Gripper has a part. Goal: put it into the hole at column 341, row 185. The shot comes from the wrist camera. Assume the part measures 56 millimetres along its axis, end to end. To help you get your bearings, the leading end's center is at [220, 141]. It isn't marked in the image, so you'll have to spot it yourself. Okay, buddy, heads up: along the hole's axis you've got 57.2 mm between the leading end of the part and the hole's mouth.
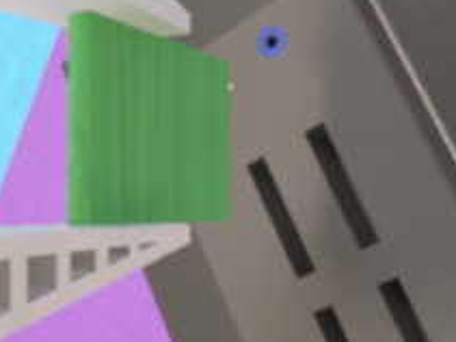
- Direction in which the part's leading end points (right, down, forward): [0.52, 0.00, 0.85]
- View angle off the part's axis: 28°
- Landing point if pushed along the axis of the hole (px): [305, 154]
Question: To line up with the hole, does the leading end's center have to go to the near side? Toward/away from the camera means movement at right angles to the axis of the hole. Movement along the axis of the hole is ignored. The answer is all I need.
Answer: Yes
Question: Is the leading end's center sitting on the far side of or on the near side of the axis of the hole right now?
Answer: Far side
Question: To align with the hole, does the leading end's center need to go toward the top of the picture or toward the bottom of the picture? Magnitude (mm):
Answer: 8.3 mm down
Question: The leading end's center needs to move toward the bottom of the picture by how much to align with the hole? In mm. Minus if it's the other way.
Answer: +8.3
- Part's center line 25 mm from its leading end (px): [167, 133]
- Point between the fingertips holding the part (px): [153, 130]
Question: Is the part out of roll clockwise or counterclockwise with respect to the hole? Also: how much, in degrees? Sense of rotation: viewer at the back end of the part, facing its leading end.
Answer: 26° clockwise
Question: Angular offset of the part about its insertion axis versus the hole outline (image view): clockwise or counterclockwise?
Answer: clockwise
